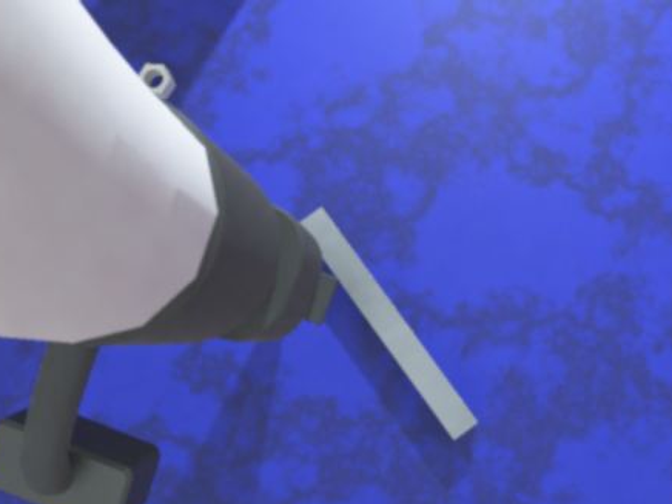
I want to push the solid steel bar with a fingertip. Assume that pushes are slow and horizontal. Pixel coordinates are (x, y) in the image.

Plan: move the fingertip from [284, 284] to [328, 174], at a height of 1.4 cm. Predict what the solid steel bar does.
It slides, and turns clockwise by about 10° (seen from above).
